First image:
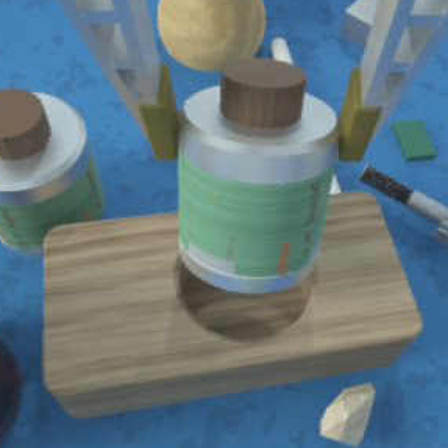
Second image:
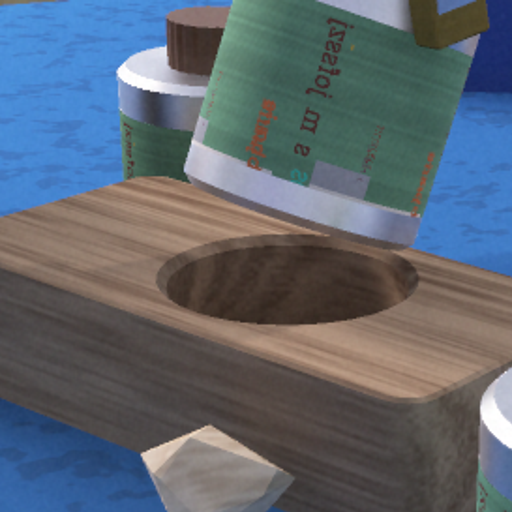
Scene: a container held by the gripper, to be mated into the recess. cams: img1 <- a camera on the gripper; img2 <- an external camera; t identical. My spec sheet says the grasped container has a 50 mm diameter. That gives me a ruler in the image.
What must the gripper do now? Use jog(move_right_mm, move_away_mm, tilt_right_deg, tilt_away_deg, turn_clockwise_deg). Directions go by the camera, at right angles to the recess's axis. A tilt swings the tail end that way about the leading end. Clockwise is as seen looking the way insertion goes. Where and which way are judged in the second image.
jog(-2.0, -1.7, -18, -13, 0)
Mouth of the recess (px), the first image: (246, 274)
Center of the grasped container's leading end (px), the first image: (248, 250)
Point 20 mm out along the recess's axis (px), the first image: (250, 247)
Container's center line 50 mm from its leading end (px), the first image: (259, 121)
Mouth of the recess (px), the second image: (288, 276)
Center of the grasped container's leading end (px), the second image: (297, 215)
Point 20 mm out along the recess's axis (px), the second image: (287, 185)
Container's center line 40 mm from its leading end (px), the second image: (354, 30)
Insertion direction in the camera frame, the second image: [-0.05, 0.90, 0.43]
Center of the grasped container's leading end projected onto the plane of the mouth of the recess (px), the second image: (298, 273)
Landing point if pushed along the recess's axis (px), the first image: (246, 267)
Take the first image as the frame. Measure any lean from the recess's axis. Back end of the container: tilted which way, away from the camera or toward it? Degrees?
Away from the camera, 21.9°
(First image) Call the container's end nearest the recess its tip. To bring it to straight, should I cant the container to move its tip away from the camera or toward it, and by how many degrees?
Tip away from the camera, 21.9°
